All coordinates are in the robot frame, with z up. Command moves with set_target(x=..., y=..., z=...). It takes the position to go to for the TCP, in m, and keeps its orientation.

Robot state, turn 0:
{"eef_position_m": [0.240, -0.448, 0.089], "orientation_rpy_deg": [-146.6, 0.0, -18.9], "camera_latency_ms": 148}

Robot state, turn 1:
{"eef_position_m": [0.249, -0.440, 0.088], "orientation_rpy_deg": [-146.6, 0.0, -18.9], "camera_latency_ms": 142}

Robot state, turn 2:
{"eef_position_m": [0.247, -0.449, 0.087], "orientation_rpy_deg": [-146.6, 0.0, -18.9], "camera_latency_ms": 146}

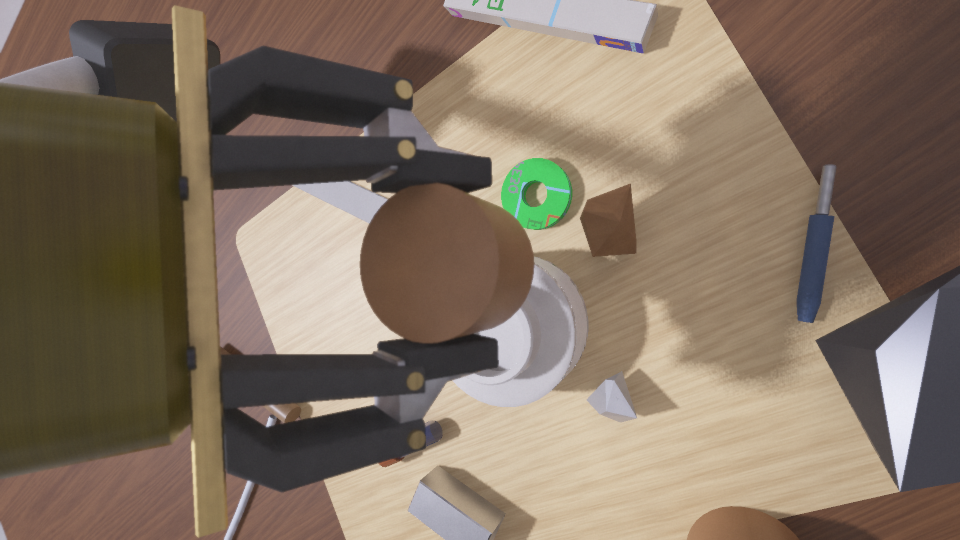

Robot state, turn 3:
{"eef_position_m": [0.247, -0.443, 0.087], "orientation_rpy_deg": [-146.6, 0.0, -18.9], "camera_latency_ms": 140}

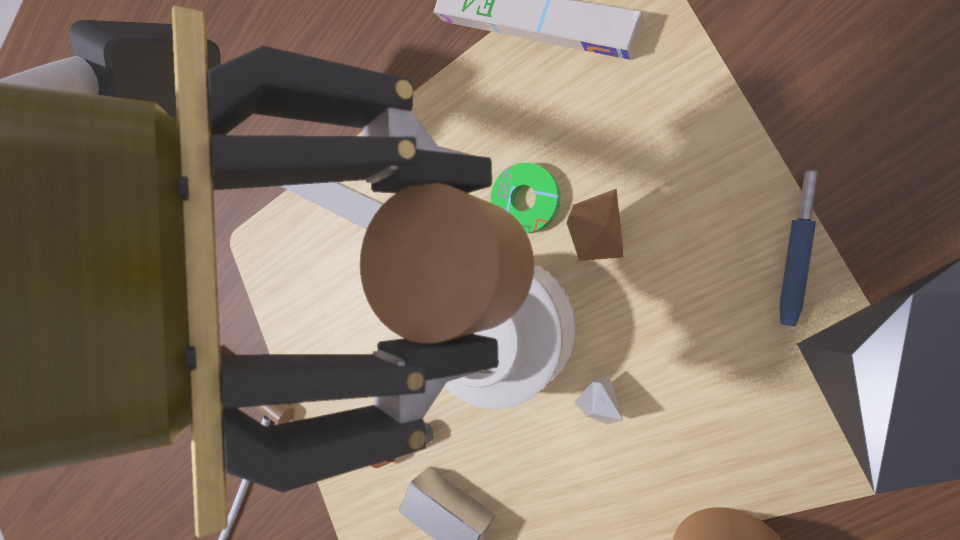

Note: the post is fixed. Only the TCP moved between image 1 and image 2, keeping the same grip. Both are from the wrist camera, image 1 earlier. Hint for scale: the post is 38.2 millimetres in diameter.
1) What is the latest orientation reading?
[-146.6, 0.0, -18.9]
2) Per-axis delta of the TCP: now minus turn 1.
[-0.002, -0.003, -0.001]
